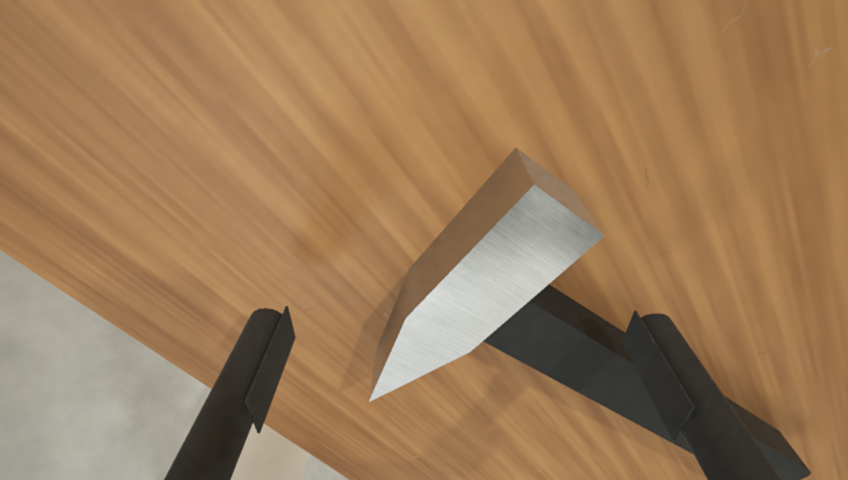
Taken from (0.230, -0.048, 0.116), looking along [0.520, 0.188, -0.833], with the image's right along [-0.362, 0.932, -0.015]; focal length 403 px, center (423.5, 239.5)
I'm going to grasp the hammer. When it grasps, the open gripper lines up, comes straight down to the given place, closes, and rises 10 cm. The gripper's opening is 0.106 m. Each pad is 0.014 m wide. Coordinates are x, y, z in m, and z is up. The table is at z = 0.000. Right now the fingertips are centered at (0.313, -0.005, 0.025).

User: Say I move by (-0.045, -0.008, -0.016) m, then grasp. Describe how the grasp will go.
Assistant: It slips out as the fingers close.

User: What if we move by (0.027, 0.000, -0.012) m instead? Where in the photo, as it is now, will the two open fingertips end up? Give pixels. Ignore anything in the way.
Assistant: (287, 348) and (569, 352)

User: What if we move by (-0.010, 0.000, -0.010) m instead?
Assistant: (307, 278) and (633, 282)

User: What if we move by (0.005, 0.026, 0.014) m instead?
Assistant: (359, 388) and (707, 394)
